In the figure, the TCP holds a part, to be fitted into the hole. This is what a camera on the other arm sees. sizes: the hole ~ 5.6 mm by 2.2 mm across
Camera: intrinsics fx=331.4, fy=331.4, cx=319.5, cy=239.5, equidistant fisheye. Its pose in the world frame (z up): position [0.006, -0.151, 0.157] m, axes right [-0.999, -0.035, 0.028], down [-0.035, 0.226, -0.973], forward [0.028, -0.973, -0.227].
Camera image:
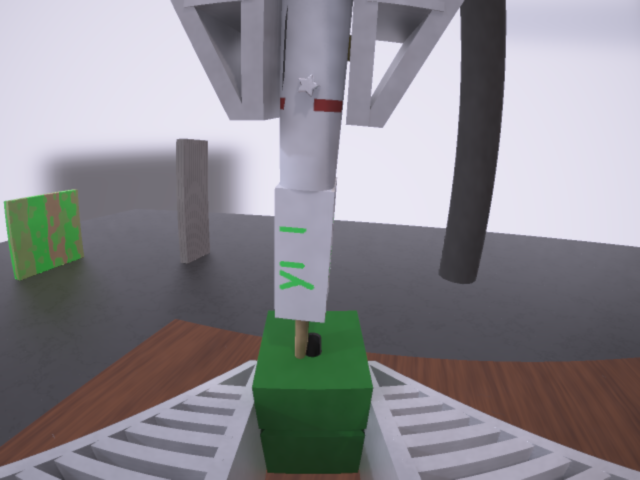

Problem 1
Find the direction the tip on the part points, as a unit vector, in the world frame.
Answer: [0.04, -0.18, -0.98]
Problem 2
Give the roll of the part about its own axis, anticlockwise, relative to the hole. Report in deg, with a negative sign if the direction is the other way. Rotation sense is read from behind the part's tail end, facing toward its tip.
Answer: -6
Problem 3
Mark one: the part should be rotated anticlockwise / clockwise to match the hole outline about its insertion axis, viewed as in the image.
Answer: anticlockwise
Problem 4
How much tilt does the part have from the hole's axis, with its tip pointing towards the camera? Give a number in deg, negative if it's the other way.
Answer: -3
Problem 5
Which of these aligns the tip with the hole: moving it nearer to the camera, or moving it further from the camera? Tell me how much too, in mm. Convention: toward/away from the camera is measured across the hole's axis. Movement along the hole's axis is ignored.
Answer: further, 1.2 mm
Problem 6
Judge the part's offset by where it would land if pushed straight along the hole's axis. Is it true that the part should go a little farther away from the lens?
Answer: Yes
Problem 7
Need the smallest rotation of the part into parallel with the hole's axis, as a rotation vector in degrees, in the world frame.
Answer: [3, 3, 0]
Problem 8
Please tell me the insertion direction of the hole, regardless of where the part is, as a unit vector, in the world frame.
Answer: [-0.01, -0.12, -0.99]
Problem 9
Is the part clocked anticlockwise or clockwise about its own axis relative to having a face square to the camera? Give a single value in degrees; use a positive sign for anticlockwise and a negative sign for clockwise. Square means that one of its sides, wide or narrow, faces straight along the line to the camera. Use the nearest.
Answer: -6
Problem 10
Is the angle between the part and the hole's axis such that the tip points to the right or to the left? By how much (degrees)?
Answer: left, 2°
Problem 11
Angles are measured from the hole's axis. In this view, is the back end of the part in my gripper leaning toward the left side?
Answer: No
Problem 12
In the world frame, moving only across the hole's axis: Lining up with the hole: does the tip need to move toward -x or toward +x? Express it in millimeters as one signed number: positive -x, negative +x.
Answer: 1.5
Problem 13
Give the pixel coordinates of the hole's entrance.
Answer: (312, 344)
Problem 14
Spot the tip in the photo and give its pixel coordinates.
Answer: (301, 348)
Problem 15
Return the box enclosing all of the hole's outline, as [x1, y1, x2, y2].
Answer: [305, 333, 319, 356]
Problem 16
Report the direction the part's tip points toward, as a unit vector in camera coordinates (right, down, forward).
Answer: [-0.06, 0.92, 0.40]
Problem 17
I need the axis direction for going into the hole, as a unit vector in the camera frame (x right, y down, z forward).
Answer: [-0.01, 0.94, 0.34]
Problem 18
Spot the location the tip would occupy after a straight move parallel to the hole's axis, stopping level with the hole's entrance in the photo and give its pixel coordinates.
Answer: (301, 349)
